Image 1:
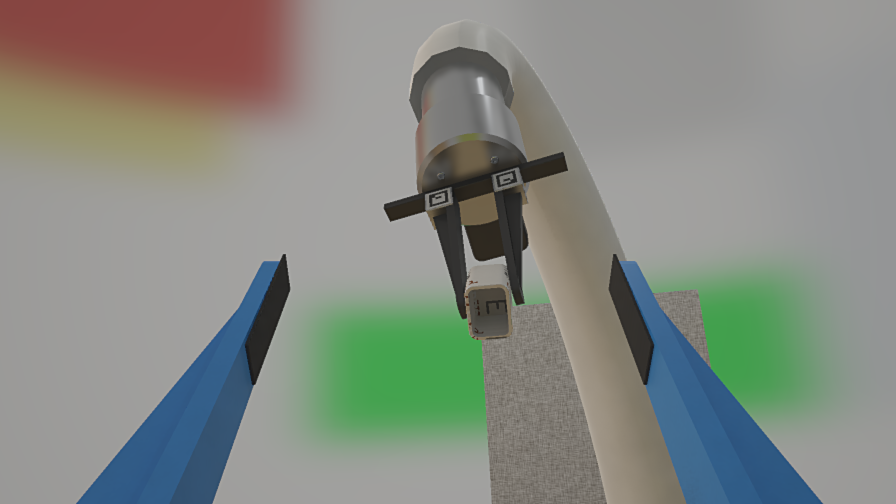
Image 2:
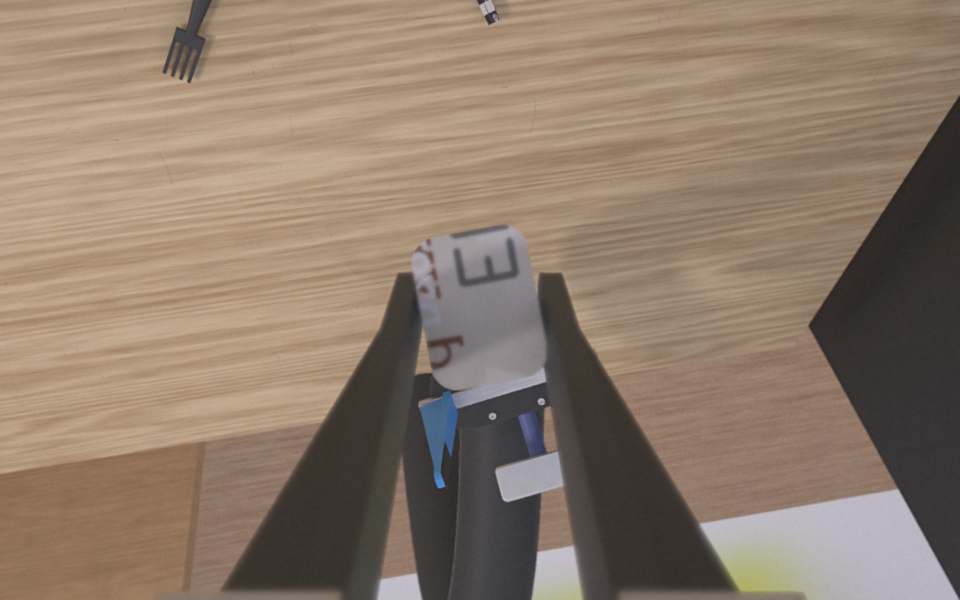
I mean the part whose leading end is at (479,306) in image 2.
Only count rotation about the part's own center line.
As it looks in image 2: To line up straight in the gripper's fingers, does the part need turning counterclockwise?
no
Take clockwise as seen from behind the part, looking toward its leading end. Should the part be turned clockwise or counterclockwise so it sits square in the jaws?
clockwise
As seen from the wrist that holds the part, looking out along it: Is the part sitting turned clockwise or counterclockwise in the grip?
counterclockwise
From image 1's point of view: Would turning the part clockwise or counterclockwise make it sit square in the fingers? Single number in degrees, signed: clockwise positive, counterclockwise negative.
-11
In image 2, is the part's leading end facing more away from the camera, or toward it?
away
